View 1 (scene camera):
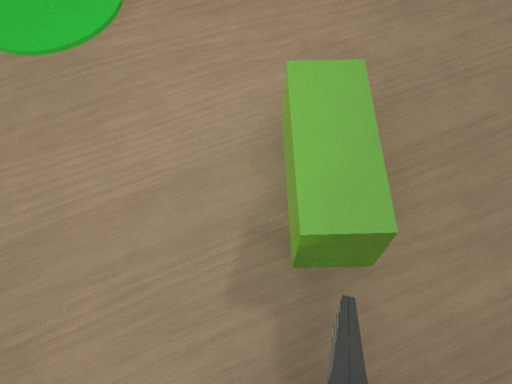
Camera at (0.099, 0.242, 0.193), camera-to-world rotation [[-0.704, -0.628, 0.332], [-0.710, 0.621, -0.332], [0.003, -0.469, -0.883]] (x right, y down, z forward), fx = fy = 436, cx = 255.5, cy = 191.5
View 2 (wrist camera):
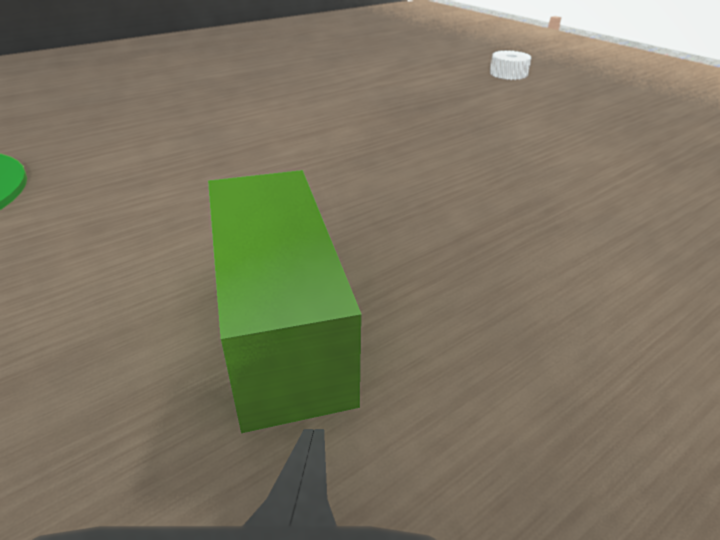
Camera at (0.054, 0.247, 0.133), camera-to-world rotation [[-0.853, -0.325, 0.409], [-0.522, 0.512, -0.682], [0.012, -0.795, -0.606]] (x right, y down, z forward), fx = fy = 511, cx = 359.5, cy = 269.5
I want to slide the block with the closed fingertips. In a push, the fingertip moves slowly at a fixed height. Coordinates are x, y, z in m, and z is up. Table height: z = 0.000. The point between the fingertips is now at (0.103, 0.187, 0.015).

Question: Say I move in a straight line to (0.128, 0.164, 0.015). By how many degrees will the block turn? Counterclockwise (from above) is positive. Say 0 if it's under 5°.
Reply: 0
